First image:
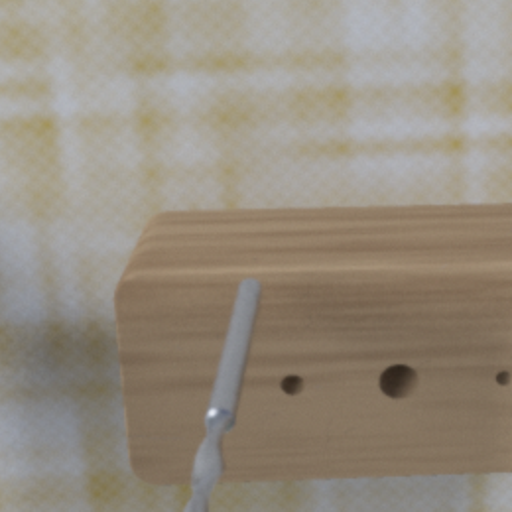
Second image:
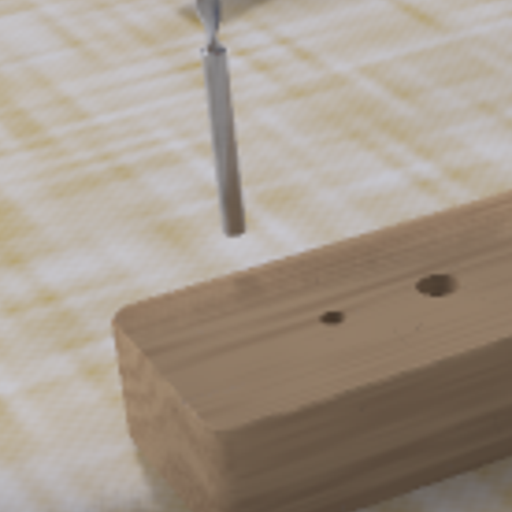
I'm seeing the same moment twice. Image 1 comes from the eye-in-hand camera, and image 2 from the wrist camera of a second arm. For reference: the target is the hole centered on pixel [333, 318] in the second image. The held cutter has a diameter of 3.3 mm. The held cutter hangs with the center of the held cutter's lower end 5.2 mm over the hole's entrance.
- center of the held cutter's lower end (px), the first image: [250, 287]
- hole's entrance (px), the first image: [292, 385]
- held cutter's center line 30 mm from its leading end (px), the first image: [213, 451]
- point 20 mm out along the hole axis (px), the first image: [278, 491]
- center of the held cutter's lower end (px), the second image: [234, 232]
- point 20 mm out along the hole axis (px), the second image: [320, 175]
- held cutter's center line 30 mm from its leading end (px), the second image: [209, 16]
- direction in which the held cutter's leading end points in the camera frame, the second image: [0.06, 0.83, 0.56]
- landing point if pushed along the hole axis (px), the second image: [238, 267]
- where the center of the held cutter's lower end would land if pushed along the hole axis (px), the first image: [255, 266]
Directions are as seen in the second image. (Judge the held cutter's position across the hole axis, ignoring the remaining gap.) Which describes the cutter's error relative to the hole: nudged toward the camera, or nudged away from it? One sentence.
It's nudged away from the camera.
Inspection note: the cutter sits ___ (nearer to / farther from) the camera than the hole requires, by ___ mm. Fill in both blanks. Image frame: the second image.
Farther from, 16.1 mm
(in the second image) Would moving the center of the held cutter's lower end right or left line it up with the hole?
right
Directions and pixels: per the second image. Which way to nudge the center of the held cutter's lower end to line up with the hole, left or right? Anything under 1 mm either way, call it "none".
right
